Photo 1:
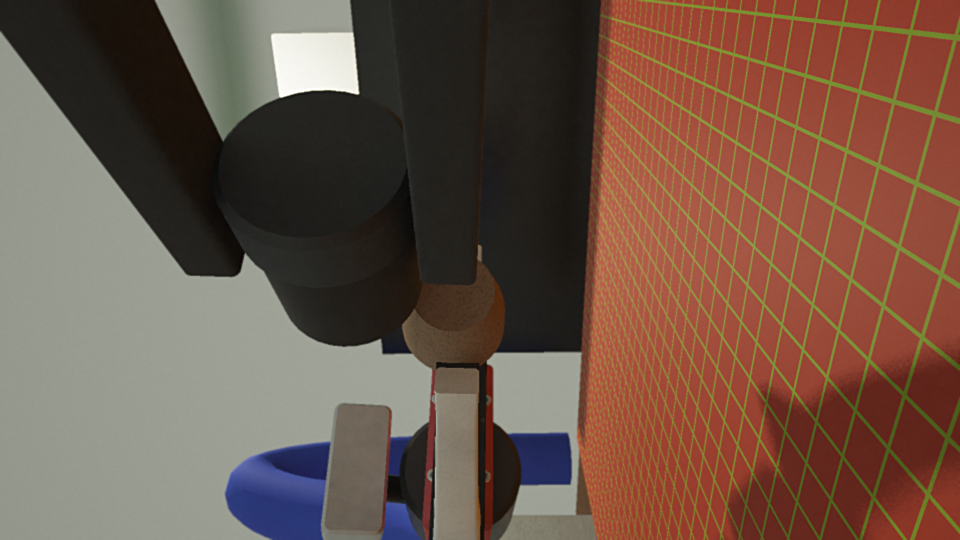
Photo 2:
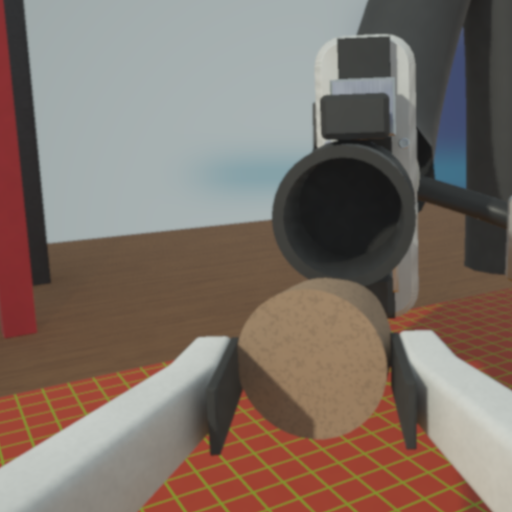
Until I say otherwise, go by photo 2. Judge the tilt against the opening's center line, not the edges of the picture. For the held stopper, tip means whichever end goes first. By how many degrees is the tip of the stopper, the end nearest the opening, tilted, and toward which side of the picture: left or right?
9° to the right

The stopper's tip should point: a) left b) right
a

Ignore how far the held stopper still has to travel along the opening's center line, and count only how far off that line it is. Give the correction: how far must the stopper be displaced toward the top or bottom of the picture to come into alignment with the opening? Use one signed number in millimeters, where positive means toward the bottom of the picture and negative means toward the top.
-25.7 mm

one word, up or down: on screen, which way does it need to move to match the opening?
up
